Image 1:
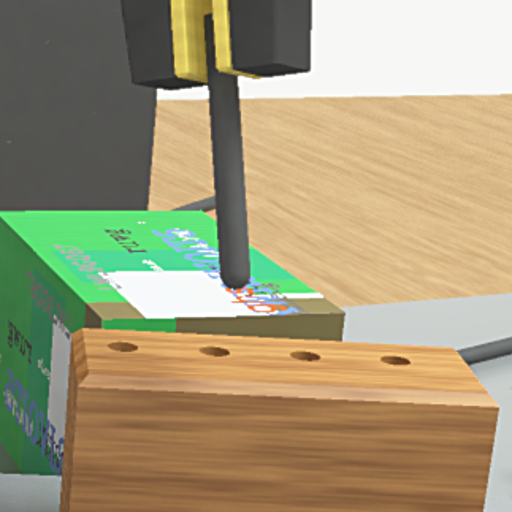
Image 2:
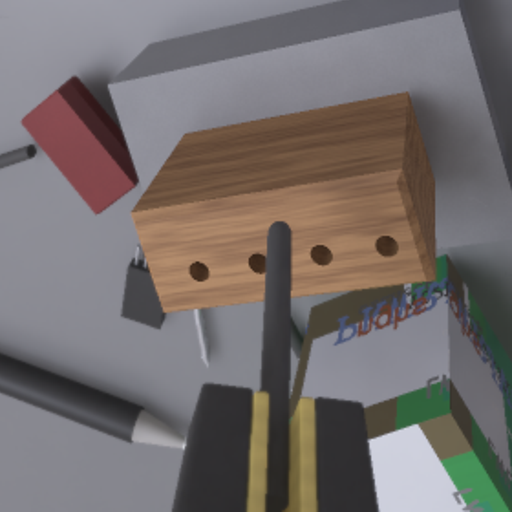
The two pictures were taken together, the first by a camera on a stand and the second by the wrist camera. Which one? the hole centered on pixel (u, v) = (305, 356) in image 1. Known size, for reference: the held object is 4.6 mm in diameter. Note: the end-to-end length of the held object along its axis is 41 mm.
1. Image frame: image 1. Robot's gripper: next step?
Tilt the held object's back end 10° right and 17° toward the camera, pivoting on its tip. Shift the held object 11.9 mm right and 22.6 mm away from the camera. Then slide it straight in.
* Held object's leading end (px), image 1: (236, 289)
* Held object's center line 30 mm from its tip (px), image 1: (223, 88)
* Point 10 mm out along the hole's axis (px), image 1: (312, 297)
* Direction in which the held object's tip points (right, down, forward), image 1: [0.07, 1.00, 0.03]
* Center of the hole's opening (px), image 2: (258, 263)
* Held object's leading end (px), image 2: (279, 223)
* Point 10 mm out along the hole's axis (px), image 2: (246, 299)
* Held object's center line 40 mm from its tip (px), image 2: (272, 494)
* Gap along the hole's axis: 16.5 mm
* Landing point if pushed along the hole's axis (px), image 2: (297, 171)
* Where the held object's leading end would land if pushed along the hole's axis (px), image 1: (226, 393)
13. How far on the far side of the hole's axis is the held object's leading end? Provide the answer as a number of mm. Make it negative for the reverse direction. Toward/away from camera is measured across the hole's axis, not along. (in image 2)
-25.5
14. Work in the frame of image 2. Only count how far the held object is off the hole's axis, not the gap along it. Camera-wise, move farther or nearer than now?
Farther
